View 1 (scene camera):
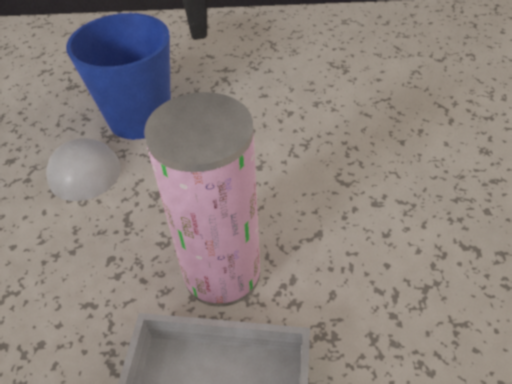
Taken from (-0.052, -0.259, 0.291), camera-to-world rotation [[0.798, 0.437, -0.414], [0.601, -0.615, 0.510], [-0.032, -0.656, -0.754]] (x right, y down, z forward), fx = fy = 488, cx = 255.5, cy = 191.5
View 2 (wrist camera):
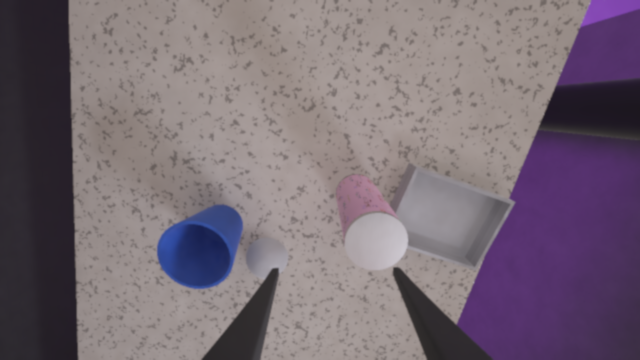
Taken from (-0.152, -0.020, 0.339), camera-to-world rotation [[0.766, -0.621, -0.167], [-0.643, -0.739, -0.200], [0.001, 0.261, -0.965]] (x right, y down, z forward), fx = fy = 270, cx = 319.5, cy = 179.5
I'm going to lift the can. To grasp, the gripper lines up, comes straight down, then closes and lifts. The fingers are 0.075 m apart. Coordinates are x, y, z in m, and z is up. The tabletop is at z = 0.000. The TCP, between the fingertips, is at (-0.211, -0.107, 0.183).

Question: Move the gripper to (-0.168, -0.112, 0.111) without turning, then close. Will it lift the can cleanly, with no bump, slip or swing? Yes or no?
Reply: No

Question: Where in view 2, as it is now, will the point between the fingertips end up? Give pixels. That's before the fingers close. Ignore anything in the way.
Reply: (372, 200)

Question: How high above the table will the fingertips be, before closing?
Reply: 0.111 m

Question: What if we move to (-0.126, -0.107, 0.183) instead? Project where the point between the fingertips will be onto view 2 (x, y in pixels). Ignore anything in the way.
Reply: (444, 192)

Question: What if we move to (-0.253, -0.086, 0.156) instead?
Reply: (273, 263)

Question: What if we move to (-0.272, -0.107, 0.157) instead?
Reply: (273, 295)

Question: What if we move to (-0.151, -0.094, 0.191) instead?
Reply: (402, 206)

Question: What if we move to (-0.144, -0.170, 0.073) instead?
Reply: (416, 214)

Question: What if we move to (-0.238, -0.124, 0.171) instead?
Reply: (321, 296)

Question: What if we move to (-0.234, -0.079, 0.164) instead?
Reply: (285, 247)

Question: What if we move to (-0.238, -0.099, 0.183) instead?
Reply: (296, 285)
